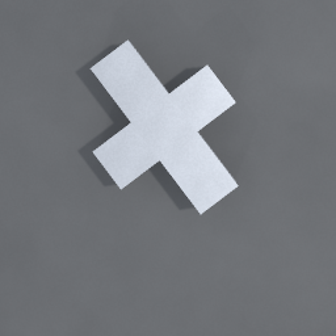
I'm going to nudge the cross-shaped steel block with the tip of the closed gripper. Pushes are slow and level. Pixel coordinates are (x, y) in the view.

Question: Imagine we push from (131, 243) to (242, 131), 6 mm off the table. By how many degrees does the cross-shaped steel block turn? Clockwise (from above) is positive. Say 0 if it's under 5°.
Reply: -52
